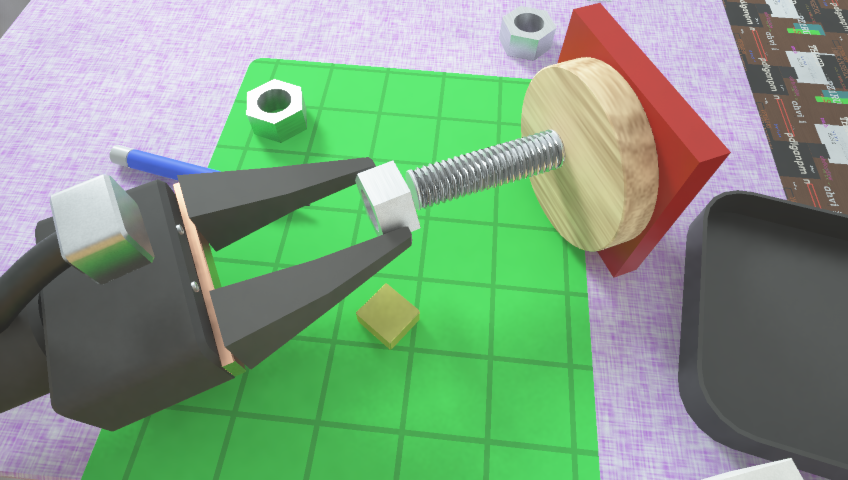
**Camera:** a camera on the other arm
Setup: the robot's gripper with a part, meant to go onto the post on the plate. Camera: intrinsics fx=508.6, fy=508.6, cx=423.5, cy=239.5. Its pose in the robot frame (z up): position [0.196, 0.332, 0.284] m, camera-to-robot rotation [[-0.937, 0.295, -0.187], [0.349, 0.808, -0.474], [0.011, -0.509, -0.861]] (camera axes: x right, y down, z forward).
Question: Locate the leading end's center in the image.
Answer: x=404, y=196
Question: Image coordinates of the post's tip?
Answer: x=412, y=190
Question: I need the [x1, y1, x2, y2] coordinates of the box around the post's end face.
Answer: [405, 171, 418, 209]
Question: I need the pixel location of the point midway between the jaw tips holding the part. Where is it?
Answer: x=391, y=198
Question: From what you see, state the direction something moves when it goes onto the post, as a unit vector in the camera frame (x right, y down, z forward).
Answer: [0.94, -0.30, 0.19]
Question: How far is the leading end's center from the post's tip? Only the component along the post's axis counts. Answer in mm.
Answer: 5.4 mm
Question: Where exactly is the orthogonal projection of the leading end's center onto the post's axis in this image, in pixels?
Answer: x=402, y=193
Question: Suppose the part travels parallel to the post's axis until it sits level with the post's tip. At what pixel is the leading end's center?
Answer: x=413, y=194
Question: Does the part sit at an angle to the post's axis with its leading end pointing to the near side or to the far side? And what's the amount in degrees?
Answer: 1° to the far side
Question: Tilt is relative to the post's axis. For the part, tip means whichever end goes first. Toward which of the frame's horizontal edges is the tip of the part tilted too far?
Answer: Toward the top edge
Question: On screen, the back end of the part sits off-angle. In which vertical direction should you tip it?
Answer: Up
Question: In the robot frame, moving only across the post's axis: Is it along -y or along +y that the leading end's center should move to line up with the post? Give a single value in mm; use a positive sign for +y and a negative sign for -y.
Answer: -2.0
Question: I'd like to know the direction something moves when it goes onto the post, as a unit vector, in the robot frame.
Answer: [-1.00, 0.00, 0.00]
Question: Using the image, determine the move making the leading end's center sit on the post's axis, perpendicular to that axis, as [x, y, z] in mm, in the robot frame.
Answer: [0.0, -2.0, 0.4]
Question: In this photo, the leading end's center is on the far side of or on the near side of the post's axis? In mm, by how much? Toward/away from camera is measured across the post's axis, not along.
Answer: Can't tell exactly from this view: probably between 3.0 mm to the near side and 10.0 mm to the far side. A closer look or another angle would help.
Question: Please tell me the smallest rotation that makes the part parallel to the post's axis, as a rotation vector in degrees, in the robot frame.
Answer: [0, -2, -5]
